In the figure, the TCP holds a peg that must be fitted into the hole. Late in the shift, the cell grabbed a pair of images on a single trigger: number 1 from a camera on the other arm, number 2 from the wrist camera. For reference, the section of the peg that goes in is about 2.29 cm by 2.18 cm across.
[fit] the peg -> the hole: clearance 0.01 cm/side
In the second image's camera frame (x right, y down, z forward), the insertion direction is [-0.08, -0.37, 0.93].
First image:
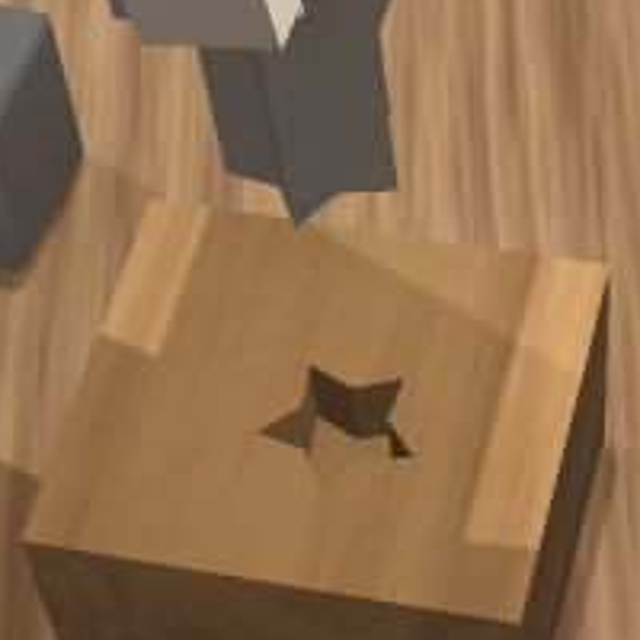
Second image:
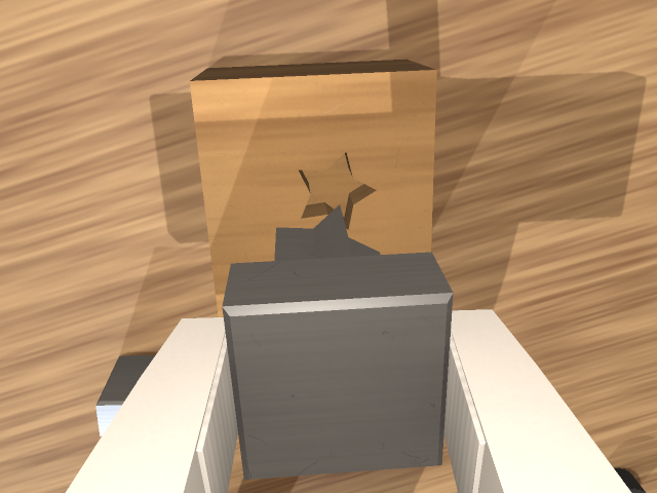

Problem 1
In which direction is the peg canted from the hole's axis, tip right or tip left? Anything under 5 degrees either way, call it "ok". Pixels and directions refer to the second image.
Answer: ok
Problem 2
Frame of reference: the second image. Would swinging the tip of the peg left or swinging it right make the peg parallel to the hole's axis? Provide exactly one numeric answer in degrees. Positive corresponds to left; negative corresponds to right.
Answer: 1
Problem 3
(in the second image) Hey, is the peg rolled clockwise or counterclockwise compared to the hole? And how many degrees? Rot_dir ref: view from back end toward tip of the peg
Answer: 0 degrees
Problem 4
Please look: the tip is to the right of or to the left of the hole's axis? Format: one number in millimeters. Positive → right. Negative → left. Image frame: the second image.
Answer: -6.1
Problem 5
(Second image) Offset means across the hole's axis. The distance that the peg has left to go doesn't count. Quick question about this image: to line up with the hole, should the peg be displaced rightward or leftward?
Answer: It should be displaced rightward.
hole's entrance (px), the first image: [340, 424]
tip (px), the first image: [318, 160]
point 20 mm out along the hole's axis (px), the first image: [328, 329]
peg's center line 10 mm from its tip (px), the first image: [307, 98]
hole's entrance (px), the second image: [334, 192]
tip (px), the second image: [323, 255]
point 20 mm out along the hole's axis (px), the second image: [340, 214]
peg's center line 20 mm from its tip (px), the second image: [329, 301]
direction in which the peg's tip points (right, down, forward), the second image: [-0.06, -0.42, 0.91]
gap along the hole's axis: 44.7 mm
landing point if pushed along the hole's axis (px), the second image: [313, 195]
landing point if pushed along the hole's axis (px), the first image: [348, 391]
